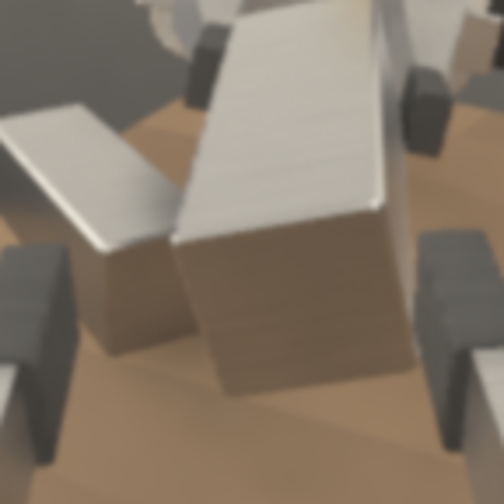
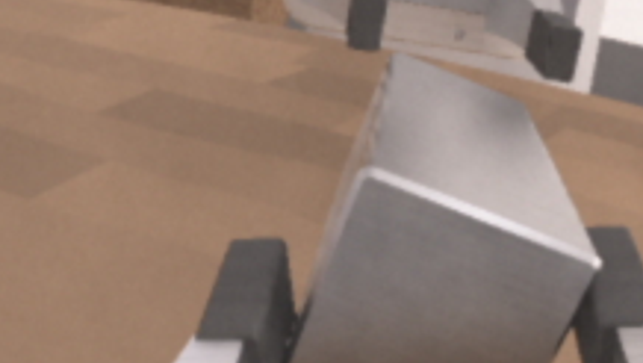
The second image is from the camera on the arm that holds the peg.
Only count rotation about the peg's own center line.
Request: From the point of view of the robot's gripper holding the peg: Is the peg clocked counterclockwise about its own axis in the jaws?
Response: No
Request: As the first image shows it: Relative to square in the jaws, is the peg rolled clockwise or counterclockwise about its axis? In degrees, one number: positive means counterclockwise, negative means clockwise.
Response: 24.6
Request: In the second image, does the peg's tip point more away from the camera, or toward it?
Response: Away
